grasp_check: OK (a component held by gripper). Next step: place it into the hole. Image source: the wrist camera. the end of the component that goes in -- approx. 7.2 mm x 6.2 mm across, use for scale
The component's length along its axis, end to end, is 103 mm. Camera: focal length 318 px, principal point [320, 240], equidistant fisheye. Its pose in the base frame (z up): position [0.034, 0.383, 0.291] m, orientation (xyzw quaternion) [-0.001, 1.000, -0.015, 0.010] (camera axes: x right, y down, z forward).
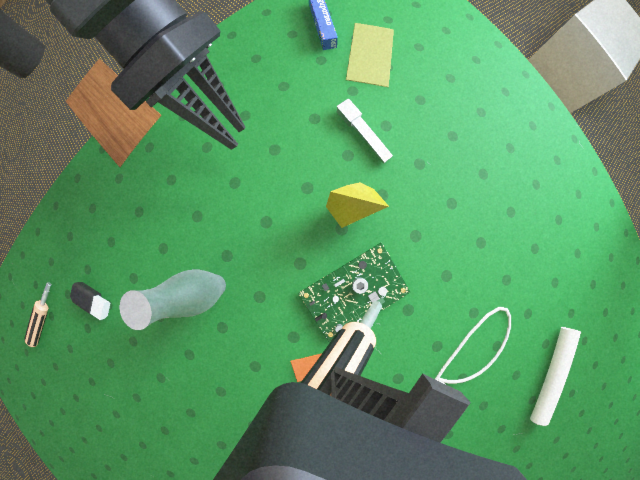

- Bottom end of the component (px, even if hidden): [376, 305]
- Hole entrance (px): [360, 286]
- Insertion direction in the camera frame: [0.02, 0.03, 1.00]
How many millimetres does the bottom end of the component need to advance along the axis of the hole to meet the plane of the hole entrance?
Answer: Unclear when looking along the axis: about 63 to 91 mm. A look from the side would help.
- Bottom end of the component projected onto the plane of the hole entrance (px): [362, 289]
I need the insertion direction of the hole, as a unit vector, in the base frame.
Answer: [0.00, 0.00, -1.00]
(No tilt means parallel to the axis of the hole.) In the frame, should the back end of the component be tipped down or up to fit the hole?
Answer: up
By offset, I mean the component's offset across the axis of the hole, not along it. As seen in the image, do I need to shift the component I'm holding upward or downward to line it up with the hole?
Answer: upward
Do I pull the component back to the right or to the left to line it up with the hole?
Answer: left
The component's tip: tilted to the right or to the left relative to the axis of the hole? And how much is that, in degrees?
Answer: Right, 24 degrees
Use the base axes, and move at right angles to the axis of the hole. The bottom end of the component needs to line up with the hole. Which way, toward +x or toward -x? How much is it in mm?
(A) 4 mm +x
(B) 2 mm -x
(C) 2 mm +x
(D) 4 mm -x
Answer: C
